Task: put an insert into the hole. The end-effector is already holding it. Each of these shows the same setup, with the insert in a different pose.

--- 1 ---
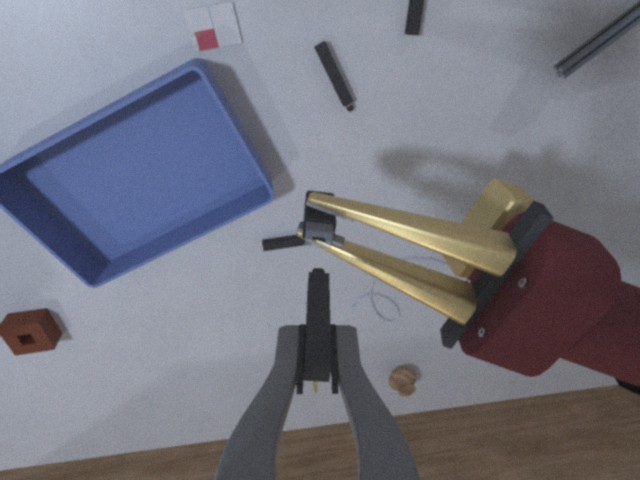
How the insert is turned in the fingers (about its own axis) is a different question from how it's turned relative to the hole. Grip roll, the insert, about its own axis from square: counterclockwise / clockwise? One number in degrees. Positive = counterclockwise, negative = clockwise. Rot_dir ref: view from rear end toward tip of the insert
-5
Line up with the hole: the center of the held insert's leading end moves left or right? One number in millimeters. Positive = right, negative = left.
0
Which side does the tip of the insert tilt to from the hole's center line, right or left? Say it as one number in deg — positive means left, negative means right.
0
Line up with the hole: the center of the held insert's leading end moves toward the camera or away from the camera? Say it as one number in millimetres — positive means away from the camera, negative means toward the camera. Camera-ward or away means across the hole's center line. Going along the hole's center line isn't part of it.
-1
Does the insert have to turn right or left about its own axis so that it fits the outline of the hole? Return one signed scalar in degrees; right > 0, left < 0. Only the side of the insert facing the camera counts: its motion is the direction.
2
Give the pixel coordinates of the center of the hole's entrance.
(319, 239)
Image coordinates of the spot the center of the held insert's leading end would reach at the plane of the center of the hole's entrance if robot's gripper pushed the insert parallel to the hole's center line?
(318, 242)

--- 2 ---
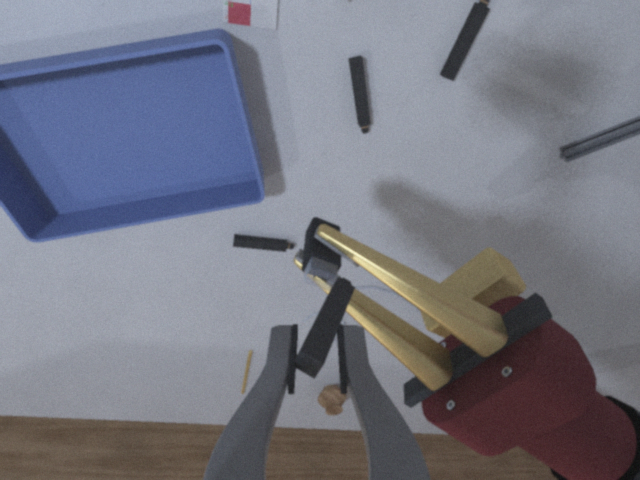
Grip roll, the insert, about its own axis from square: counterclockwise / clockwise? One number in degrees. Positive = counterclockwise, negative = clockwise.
-24
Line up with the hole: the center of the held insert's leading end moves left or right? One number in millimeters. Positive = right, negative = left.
-11
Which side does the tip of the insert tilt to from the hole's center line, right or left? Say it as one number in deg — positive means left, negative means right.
-15
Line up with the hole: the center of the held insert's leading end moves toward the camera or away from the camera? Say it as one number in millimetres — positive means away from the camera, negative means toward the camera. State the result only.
0
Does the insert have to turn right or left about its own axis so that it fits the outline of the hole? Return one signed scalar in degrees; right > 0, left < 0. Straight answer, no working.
1
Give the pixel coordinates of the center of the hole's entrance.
(320, 279)
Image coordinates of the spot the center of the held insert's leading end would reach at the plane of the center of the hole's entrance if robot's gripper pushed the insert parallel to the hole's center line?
(346, 279)

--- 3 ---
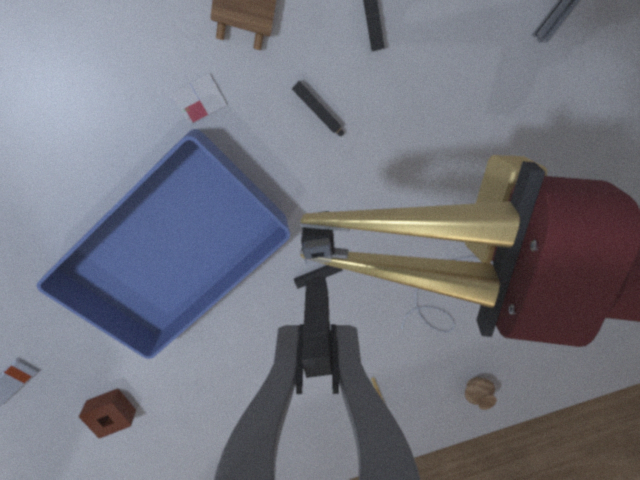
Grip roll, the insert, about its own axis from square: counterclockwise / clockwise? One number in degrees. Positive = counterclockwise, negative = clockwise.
9
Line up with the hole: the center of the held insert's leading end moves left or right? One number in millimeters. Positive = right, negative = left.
0
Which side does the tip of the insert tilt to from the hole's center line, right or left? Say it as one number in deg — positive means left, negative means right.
1
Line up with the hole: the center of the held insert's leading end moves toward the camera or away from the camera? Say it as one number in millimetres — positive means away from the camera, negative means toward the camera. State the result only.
0
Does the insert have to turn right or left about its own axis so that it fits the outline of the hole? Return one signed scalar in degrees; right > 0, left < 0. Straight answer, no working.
0
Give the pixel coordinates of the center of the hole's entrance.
(317, 255)
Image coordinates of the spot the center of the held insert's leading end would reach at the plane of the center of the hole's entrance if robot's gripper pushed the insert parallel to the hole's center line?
(317, 254)
